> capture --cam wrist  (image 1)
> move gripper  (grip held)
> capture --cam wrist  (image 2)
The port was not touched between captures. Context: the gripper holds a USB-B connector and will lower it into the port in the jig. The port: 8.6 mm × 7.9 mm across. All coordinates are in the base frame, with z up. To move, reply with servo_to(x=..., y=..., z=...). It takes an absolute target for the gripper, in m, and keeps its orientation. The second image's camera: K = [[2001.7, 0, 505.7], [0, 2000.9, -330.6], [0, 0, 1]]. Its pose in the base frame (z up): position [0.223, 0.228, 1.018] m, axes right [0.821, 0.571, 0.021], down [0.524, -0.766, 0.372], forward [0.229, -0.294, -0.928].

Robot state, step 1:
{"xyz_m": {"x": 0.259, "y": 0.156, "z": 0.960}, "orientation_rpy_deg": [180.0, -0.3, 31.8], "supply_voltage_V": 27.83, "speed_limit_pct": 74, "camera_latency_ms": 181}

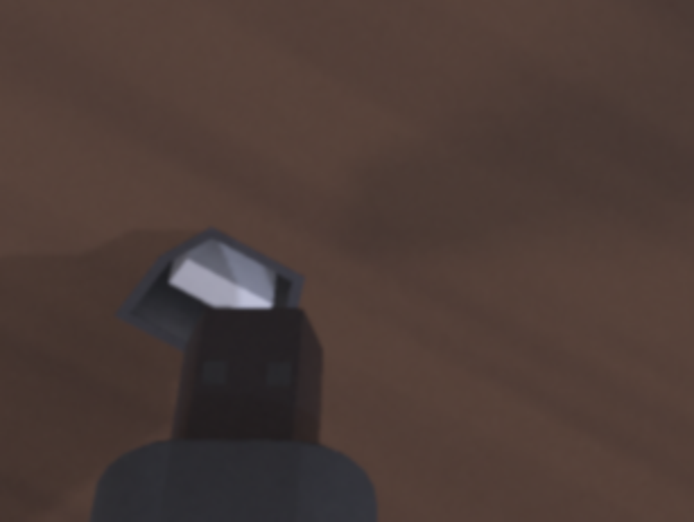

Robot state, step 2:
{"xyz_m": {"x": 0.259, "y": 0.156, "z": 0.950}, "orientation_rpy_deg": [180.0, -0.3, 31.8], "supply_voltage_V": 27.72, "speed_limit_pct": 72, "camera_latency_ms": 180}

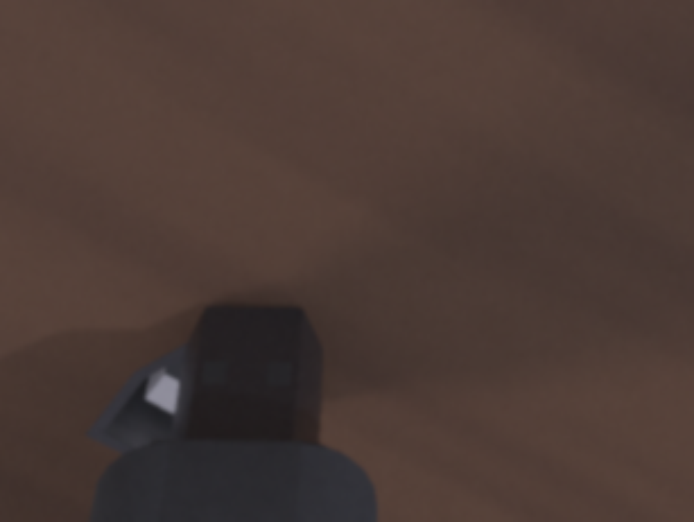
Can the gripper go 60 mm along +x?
servo_to(x=0.319, y=0.156, z=0.950)

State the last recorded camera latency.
180 ms
